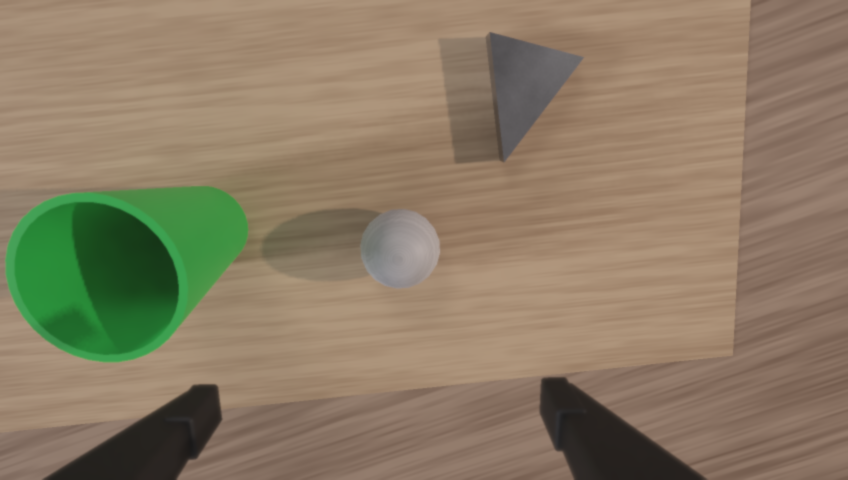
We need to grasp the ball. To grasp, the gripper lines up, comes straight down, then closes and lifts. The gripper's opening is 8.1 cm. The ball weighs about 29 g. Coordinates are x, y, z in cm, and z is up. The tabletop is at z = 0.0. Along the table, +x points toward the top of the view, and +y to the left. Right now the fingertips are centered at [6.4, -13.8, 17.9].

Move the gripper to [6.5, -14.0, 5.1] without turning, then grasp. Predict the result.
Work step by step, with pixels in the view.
Open fingertips: [324, 259] and [481, 256]
Their height above the table: 5.1 cm
Way in: clear.
Between the pads: nothing. They close 0.6 cm short of it.
Answer: The fingers miss it, and close on air.

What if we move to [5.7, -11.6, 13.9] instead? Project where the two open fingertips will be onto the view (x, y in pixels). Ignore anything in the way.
[205, 354] and [445, 349]

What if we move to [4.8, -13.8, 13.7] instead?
[273, 374] and [506, 369]

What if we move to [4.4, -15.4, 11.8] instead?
[330, 359] and [539, 355]

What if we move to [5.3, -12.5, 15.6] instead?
[214, 392] and [478, 386]
